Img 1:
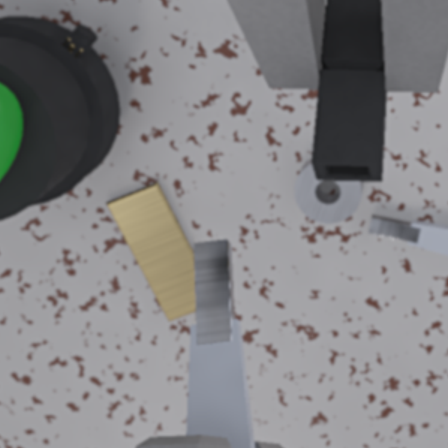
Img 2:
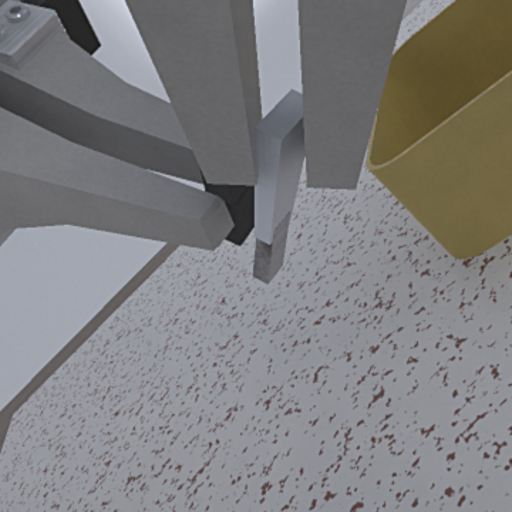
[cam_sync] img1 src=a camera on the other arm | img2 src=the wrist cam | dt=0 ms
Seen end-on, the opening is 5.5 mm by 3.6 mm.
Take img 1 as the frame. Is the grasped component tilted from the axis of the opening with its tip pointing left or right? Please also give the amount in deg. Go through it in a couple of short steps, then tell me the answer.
Tip at (212, 243)
20 mm back along its center line: (218, 380)
If it were straight, that would be at (193, 380)
The difference has a component of 23.8 px right
At about 7.2 px/mm, that's 23.8 / 7.2 = 3.3 mm
Its back end leans asin(3.3 / 20) = 9° that way, so its tip points left
Final answer: Left, 9°

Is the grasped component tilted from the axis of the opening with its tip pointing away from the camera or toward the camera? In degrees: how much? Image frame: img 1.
Toward, 3°

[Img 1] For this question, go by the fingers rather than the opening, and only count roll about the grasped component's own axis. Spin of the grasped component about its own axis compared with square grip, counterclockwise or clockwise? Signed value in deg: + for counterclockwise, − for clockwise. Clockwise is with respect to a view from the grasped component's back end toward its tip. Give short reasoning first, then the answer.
Across its tip, its midline runs from (195, 245) to (230, 240)
Square in the fingers, that would run from (199, 246) to (226, 239)
So it's rolled about 26° clockwise
Final answer: -26

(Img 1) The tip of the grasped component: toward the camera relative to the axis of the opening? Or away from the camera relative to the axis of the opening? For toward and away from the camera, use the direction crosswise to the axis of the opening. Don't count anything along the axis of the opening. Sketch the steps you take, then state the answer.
Img 1: tip at (212, 243), opening at (347, 171)
Img 2: tip at (267, 271), opening at (222, 145)
Let g be the gap along the axis, d the offset away from img 1's camera, and s the offset to the right in img 1
s ≈ -17.3 mm
In img 1 it looks 12.0 mm out along the axis: 0.93 g + 0.36 d + 0.03 s = 12.0
In img 2 it looks -22.7 mm out along the axis: 0.64 g - 0.6 d + 0.48 s = -22.7
Solving: g = 3.0 mm, d = 27.1 mm
Final answer: Away
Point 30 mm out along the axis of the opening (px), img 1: (329, 419)
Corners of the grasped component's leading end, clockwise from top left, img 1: (193, 242), (228, 238), (231, 243), (198, 247)
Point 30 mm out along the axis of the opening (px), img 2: (200, 31)
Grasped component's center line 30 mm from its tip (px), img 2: (282, 149)
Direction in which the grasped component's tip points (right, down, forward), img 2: [-0.14, 0.64, 0.75]
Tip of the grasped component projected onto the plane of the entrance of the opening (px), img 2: (269, 279)
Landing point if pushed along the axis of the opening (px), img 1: (215, 223)

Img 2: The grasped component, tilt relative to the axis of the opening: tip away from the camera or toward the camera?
Toward
